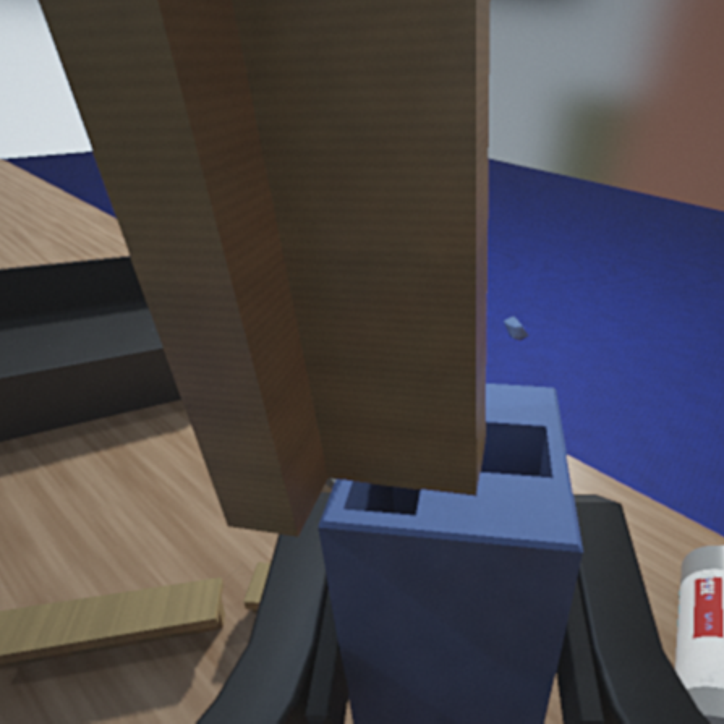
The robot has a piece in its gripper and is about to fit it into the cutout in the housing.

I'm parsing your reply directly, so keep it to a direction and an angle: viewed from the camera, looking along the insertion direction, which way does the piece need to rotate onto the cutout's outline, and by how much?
counterclockwise 5°
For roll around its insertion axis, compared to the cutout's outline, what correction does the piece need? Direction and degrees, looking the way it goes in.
Counterclockwise 5°
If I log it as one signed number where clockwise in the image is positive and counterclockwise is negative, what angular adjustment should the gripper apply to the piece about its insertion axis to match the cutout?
-5°
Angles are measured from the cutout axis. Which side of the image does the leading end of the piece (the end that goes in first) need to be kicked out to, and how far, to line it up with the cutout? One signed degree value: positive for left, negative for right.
2°
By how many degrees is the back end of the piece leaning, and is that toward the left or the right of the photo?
2°, toward the left.
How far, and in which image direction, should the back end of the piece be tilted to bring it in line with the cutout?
2° to the right
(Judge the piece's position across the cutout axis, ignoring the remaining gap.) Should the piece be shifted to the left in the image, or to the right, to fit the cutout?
It should be shifted to the right.
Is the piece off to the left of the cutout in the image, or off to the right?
It's off to the left.
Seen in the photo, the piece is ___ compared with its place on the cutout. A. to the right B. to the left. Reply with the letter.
B
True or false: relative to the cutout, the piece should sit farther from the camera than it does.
True
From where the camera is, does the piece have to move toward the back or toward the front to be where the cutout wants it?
back
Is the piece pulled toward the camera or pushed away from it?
pulled
